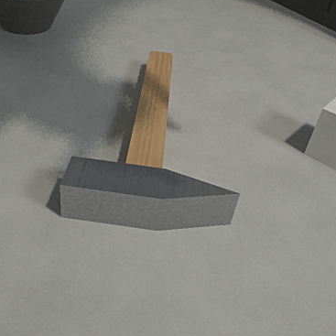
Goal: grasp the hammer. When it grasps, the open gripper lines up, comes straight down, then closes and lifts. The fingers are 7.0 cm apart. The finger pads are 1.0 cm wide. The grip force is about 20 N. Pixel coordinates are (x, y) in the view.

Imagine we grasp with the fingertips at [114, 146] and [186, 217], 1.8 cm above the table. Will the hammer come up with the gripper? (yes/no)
yes
